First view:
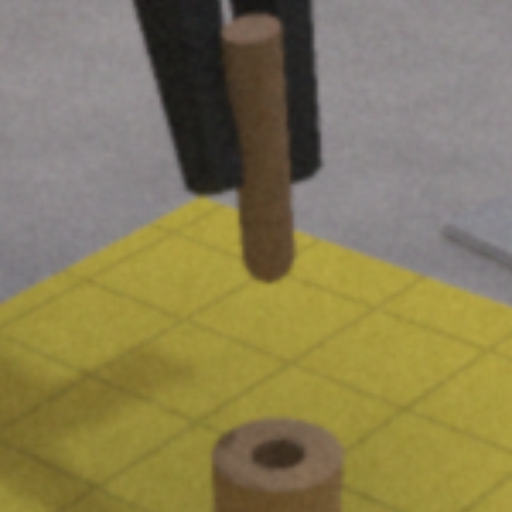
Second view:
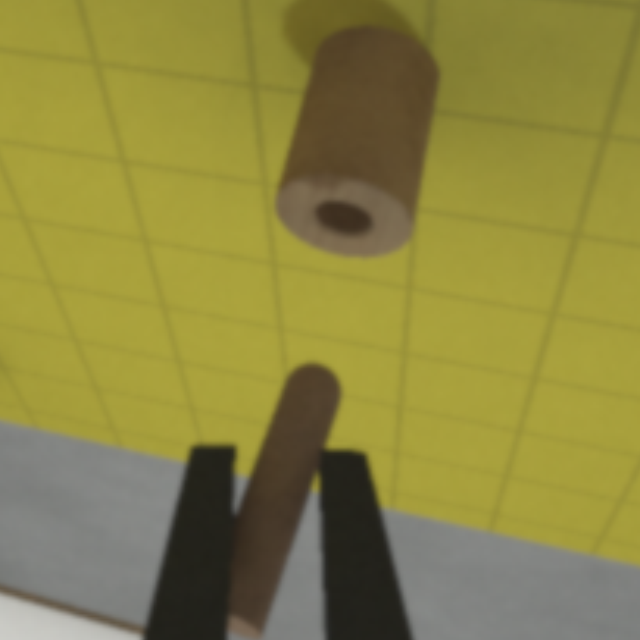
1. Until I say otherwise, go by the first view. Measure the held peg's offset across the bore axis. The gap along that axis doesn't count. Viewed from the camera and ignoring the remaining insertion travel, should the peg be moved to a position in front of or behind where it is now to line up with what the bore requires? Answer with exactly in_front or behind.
in_front

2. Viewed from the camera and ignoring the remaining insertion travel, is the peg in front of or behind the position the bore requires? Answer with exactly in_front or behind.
behind

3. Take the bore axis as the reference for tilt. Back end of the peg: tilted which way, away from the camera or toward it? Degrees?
Toward the camera, 5°

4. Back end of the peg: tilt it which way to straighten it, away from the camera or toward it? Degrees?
Away from the camera, 5°

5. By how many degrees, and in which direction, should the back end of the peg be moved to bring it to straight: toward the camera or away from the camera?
5°, away from the camera

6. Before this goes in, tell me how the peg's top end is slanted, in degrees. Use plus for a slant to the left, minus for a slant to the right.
+5°

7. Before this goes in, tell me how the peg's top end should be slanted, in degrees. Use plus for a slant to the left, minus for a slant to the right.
-5°

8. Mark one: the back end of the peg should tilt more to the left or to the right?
right

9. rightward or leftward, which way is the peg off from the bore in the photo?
leftward
